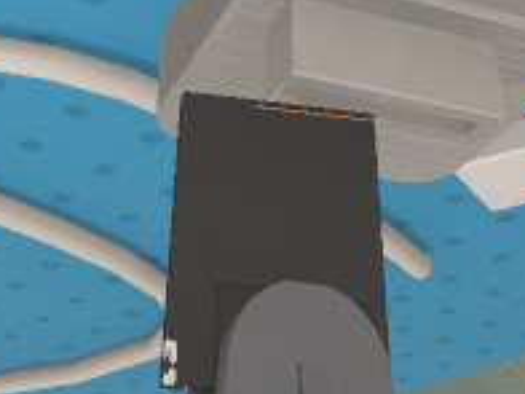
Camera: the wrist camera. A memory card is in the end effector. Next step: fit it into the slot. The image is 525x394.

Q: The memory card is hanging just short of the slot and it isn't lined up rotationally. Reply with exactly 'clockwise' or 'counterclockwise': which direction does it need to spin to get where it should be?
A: clockwise

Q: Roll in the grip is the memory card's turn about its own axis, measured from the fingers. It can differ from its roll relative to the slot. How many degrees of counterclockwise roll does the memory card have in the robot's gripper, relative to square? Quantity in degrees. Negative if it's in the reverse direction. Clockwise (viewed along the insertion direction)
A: 9

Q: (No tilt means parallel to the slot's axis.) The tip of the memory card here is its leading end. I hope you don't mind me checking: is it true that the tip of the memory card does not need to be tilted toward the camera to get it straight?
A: Yes

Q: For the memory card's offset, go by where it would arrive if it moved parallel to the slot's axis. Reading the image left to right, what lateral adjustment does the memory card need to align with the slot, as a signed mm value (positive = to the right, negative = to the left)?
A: +13.7 mm

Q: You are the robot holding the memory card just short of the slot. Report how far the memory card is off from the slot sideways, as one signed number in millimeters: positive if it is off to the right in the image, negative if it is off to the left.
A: -13.7 mm

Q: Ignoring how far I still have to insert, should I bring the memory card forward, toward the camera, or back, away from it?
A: I should bring it back.

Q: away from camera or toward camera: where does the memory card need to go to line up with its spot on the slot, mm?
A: away from camera, 5.9 mm
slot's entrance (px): (388, 112)
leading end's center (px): (278, 105)
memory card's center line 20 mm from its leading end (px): (278, 272)
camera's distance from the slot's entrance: 13.3 cm
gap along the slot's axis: 1.7 mm
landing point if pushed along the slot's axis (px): (278, 93)
